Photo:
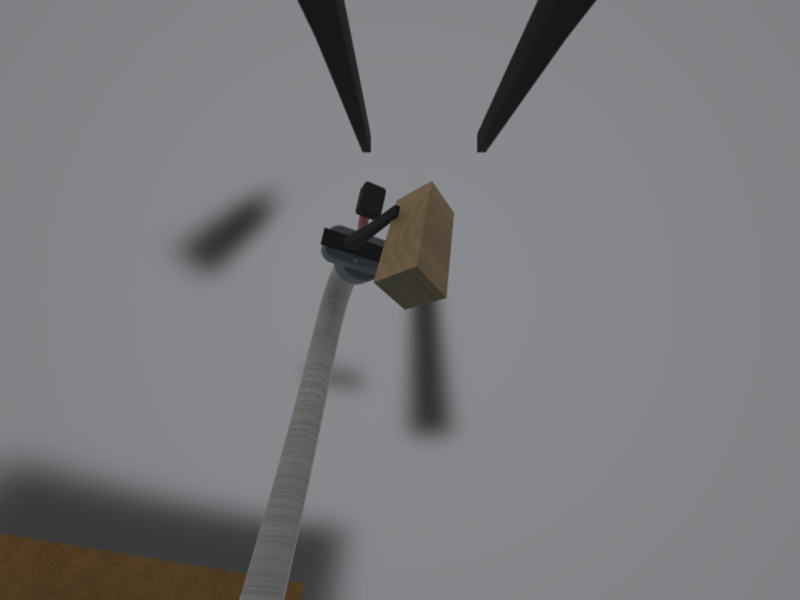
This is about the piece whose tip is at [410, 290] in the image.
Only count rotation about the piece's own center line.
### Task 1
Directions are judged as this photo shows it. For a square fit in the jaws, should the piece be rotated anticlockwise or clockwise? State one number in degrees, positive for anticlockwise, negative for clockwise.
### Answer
25.1
